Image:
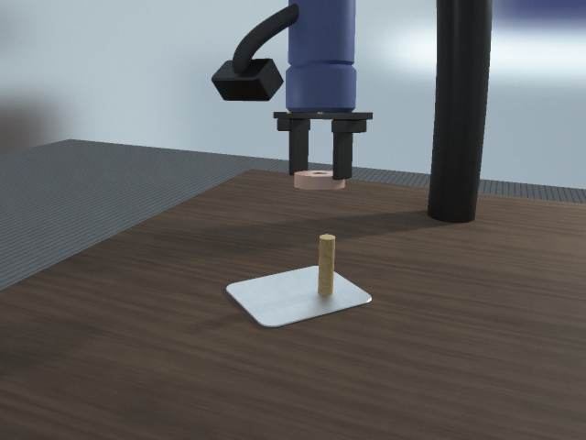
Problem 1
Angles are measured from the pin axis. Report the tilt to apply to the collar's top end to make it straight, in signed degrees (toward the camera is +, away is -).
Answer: +7°

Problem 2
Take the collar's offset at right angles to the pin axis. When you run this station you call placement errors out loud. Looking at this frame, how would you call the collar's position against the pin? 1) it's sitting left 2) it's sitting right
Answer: 1

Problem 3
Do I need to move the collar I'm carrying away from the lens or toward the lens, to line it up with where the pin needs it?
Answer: I need to move it toward the lens.

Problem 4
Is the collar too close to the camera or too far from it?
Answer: Too far

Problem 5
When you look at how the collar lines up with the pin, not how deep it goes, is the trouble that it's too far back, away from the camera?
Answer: Yes
